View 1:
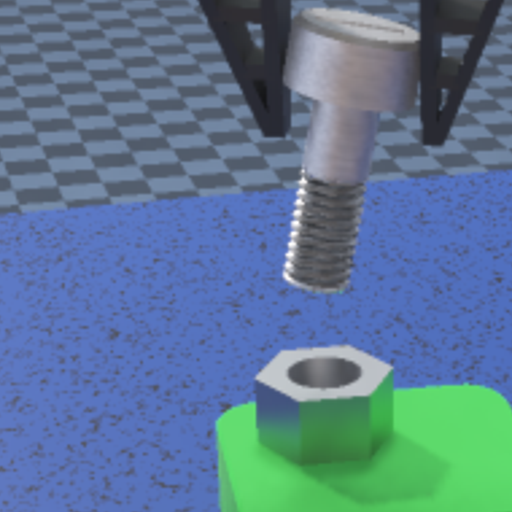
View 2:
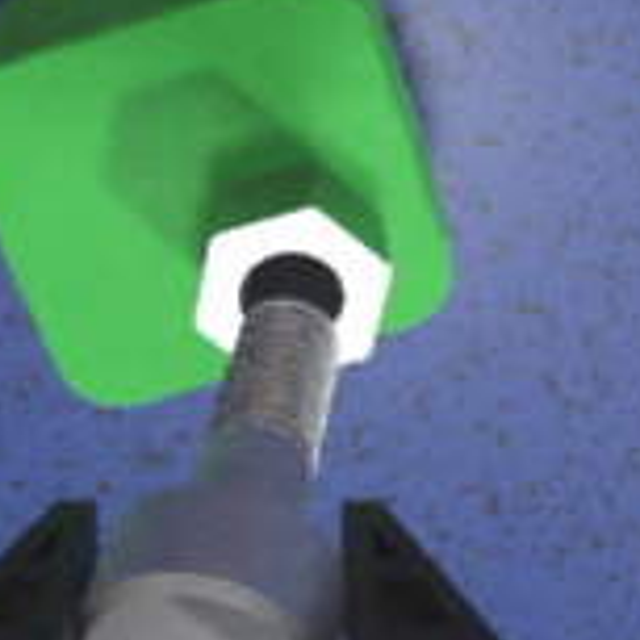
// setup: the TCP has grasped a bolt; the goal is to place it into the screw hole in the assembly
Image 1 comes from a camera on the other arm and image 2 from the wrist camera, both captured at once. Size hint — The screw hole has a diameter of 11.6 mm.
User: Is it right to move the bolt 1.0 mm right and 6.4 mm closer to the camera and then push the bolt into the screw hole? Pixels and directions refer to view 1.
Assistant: No. That move goes the wrong way. Swing the bolt's back end 10 deg left and 4 deg closer to the camera, pivoting on its tip. Shift the bolt 1.0 mm right and 6.4 mm farther from the camera. Then slide it straight in.
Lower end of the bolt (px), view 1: (316,282)
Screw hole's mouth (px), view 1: (324,372)
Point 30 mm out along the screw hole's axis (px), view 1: (321,188)
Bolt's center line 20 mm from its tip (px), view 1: (338,152)
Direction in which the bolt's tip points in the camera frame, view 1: [-0.22, 0.92, 0.34]
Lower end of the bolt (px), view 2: (290,339)
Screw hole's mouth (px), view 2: (291,297)
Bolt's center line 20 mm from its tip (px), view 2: (248,493)
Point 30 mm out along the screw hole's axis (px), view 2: (291,481)
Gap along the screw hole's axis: 17.7 mm
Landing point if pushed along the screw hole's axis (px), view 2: (291,243)
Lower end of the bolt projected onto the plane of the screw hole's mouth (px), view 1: (318,390)

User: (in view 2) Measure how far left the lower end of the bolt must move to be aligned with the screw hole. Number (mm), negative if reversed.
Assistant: -0.1
